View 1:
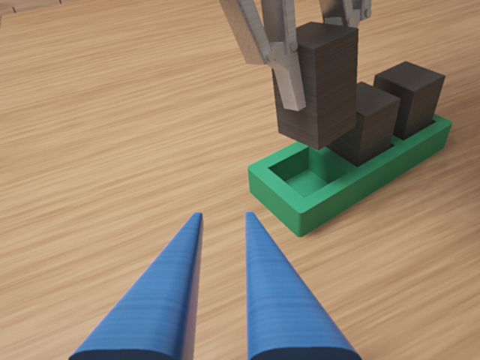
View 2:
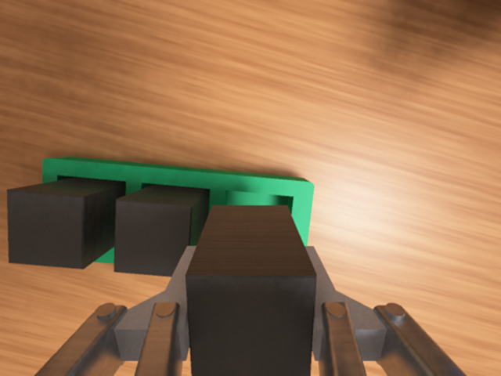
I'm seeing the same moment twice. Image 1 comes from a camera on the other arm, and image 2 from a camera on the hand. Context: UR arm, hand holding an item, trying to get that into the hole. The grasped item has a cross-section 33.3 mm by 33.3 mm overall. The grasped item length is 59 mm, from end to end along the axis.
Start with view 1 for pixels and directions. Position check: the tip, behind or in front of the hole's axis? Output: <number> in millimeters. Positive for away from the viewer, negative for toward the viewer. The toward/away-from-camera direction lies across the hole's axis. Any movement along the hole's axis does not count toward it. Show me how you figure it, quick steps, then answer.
View 1: tip at (316, 130), hole at (306, 170)
View 2: tip at (249, 239), hole at (256, 226)
Let g be the gap along the axis, d the offset away from view 1's camera, and s the offset to the right in view 1
s ≈ 4.5 mm
In view 1 it looks 24.9 mm out along the axis: 0.76 g + 0.65 d - 0.01 s = 24.9
In view 2 it looks -3.5 mm across the axis (right is positive): -0.81 d - 0.59 s = -3.5
Solving: g = 31.9 mm, d = 1.0 mm
Answer: 1.0

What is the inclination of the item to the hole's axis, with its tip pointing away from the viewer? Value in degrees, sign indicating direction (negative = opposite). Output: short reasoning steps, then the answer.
Tip at (316, 130)
50 mm back along its center line: (313, 50)
If it were straight, that would be at (321, 52)
The difference has a component of 2.5 px away from the viewer
At about 0.78 px/mm, that's 2.5 / 0.78 = 3.2 mm
Its back end leans asin(3.2 / 50) = 4° that way, so its tip points toward the viewer
Answer: -4

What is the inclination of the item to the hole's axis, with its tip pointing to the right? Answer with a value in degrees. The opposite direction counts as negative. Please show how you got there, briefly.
Tip at (316, 130)
50 mm back along its center line: (313, 50)
If it were straight, that would be at (321, 52)
The difference has a component of 8.4 px to the left
At about 1.89 px/mm, that's 8.4 / 1.89 = 4.4 mm
Its back end leans asin(4.4 / 50) = 5° that way, so its tip points to the right
Answer: 5

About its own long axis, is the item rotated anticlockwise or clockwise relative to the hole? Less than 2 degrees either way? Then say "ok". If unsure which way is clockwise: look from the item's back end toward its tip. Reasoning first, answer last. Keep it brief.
Across its tip, its midline runs from (297, 123) to (336, 138)
Matched to the hole, that would run from (299, 122) to (335, 139)
So it's rolled about 5° anticlockwise
Answer: Anticlockwise

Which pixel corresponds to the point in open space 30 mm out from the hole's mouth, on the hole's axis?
(308, 133)

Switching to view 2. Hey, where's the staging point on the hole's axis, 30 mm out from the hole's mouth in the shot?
(257, 243)

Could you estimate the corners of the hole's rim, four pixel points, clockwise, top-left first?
(225, 190), (293, 196), (286, 261), (220, 255)

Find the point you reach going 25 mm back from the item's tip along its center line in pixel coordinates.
(250, 266)

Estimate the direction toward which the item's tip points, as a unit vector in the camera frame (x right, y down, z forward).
[-0.01, -0.25, 0.97]

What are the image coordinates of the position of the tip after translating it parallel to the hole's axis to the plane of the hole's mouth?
(249, 221)

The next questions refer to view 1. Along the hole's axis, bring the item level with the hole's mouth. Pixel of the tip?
(313, 169)
